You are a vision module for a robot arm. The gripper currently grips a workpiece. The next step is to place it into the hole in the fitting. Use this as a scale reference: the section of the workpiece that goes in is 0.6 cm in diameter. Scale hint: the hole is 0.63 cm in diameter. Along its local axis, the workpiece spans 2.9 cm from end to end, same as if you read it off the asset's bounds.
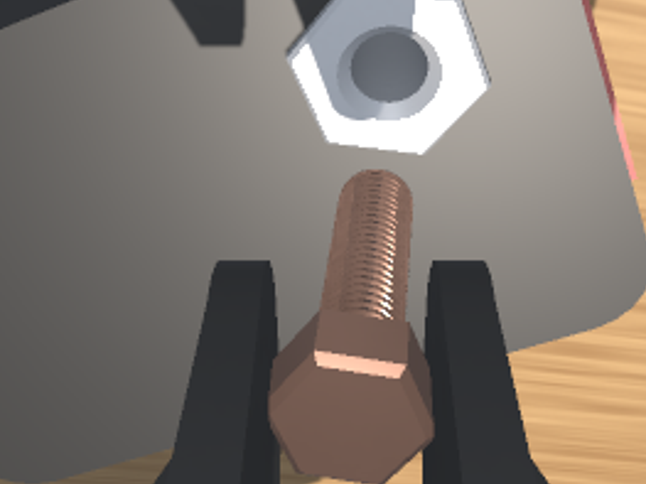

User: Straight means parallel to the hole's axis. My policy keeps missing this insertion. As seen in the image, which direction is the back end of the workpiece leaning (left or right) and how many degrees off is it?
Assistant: Left, 4 degrees

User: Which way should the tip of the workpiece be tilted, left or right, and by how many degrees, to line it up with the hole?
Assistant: Left, 4 degrees

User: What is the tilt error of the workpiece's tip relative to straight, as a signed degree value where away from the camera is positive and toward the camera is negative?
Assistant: +8°

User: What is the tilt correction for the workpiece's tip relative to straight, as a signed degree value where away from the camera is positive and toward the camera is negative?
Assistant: -8°

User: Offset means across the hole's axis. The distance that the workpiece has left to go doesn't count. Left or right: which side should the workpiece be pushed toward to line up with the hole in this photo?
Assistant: right

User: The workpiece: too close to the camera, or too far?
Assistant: Too far

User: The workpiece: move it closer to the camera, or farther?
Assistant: Closer

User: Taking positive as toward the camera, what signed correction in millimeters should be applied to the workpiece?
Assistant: +5.6 mm
